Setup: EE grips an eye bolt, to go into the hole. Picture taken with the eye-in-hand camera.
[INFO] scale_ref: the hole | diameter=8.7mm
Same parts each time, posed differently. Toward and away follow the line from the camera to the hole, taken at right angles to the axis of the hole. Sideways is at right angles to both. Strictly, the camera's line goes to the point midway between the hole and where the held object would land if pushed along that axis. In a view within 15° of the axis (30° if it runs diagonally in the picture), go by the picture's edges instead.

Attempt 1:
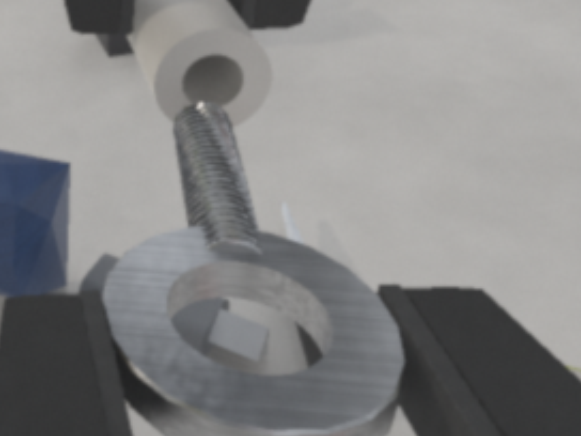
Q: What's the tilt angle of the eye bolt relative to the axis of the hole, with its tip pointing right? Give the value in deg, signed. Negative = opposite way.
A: +8.1
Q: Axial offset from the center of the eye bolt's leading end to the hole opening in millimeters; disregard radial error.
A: 5 mm

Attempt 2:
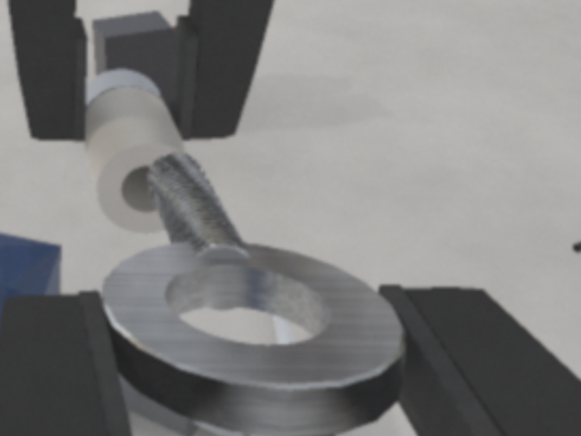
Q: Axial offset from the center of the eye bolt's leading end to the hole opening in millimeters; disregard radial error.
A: 16 mm

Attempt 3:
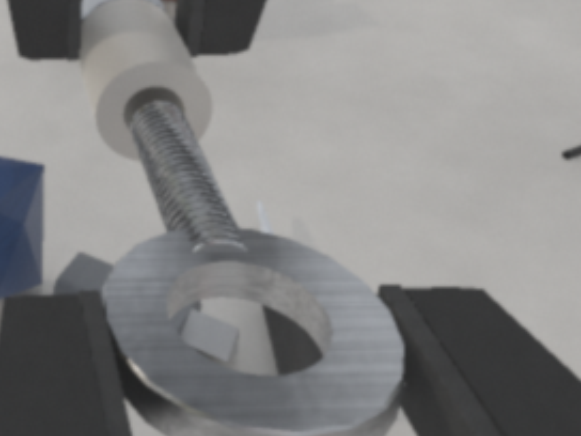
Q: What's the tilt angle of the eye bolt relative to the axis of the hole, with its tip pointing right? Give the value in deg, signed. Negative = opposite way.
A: -0.1
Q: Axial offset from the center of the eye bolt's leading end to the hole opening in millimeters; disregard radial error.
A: 3 mm

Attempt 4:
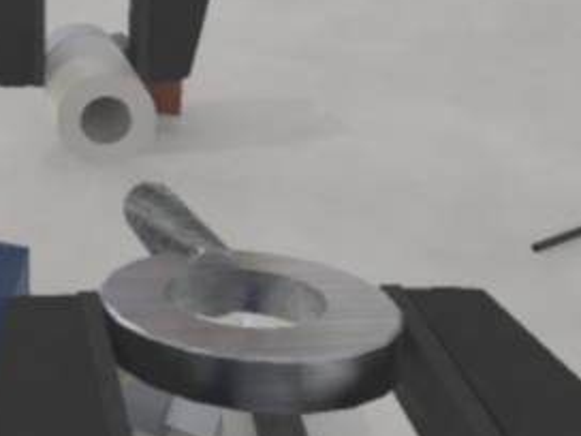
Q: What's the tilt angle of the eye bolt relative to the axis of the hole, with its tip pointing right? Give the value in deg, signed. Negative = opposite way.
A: -5.3
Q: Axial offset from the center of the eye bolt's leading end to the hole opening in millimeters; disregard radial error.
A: 24 mm

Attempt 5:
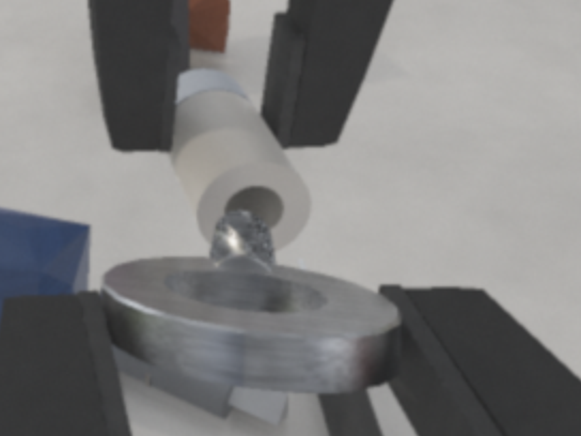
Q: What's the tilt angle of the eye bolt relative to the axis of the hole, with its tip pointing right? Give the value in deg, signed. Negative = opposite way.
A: +4.2
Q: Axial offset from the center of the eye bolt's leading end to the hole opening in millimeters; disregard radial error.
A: 6 mm

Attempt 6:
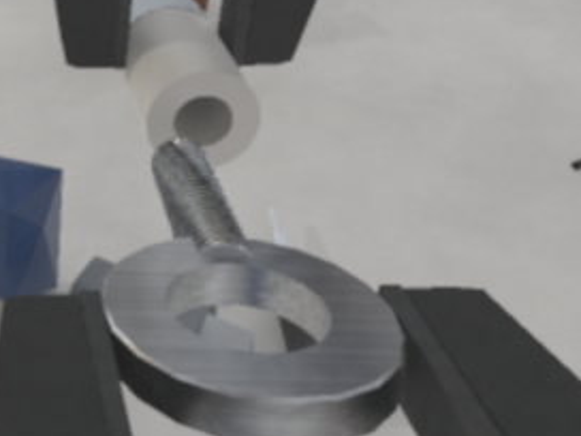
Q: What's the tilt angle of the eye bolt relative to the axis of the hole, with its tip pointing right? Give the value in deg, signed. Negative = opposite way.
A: +0.1
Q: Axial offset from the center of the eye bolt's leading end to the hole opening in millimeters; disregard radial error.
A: 6 mm

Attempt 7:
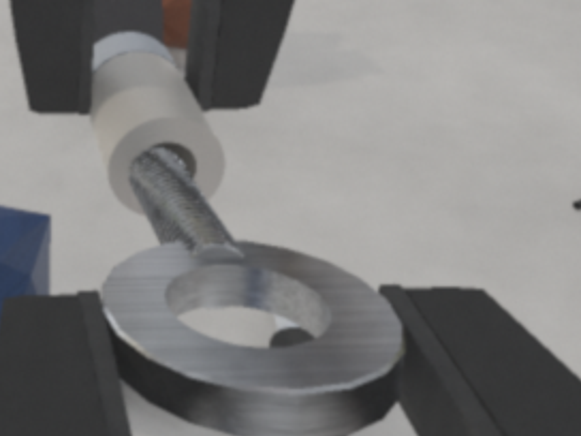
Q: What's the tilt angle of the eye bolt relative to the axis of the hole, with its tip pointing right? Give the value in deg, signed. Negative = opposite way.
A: -3.7
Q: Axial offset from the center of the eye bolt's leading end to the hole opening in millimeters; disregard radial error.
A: 1 mm

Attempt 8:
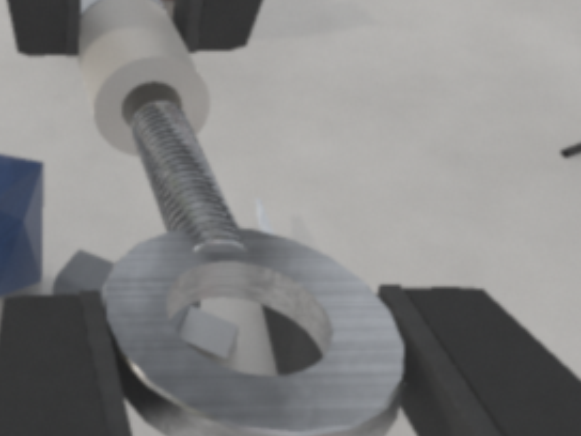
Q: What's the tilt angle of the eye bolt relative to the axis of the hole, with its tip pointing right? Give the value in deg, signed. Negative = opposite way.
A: 0.0
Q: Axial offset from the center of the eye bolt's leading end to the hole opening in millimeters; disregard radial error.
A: 4 mm
